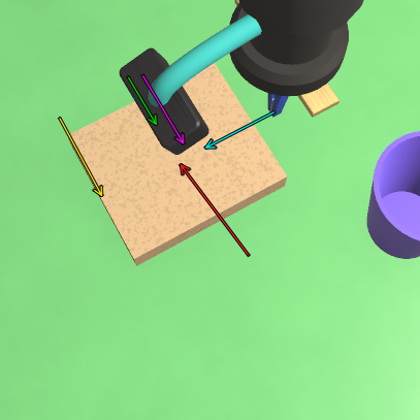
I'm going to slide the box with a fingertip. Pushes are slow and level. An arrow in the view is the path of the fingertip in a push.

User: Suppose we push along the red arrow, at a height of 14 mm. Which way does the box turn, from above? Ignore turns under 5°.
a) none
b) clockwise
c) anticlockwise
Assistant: a
